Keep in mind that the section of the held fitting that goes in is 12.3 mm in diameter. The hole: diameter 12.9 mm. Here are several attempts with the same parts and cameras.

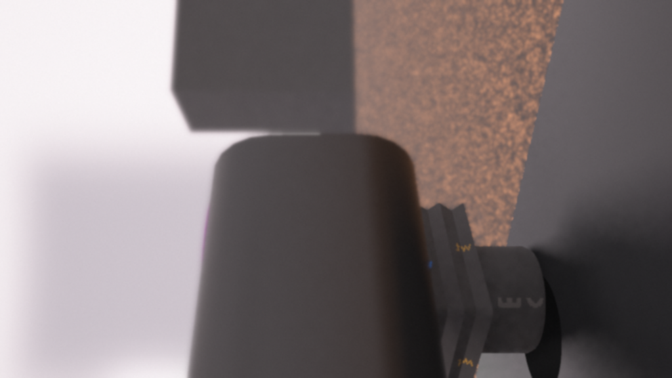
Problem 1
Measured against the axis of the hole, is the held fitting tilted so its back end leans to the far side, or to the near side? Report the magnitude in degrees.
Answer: near side, 1°
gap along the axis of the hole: 0.3 mm

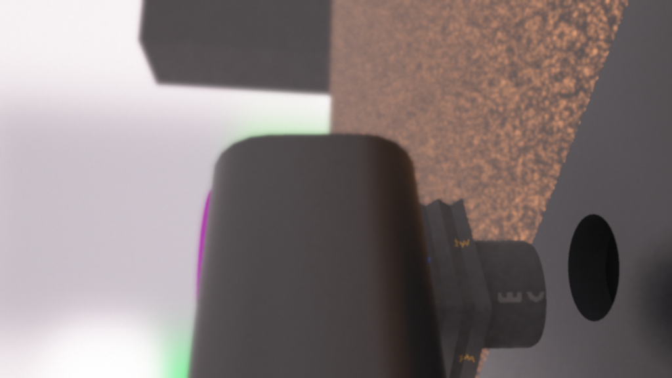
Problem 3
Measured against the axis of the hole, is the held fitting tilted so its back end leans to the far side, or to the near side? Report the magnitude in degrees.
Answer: far side, 4°
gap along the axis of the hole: 8.8 mm

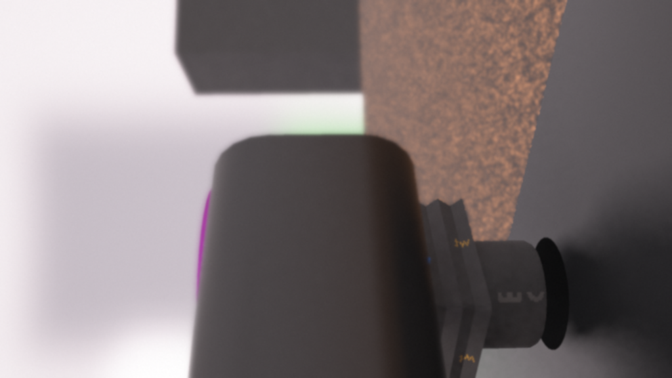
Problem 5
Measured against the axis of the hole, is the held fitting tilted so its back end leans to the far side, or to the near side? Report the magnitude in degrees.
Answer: 0°
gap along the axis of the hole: 2.2 mm

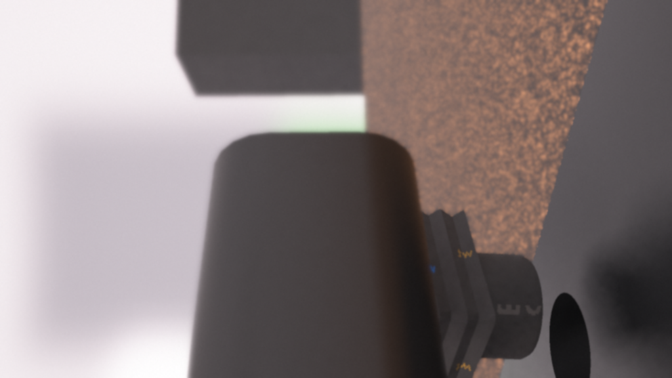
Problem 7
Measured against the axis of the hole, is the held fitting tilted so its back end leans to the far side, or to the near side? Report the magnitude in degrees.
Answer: near side, 5°
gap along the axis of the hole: 5.2 mm

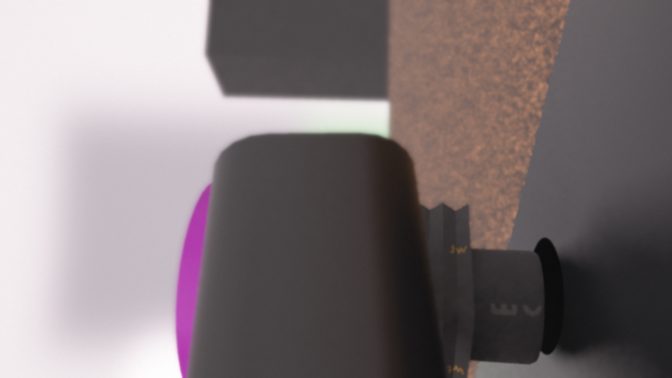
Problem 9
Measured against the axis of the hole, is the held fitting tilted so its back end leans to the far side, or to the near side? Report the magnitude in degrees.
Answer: far side, 7°
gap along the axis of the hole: 1.4 mm

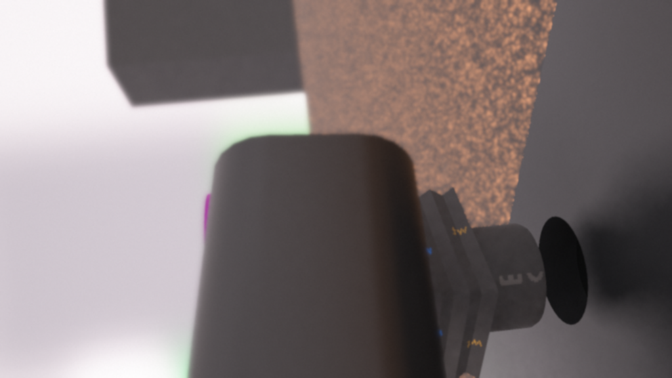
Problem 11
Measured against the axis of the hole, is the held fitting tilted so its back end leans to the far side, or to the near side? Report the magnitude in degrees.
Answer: 0°
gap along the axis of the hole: 4.5 mm

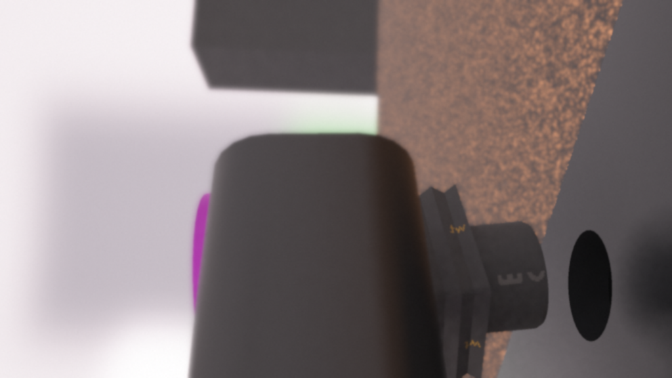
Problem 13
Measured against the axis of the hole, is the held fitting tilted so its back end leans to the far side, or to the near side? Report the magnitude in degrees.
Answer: far side, 2°
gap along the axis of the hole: 7.2 mm
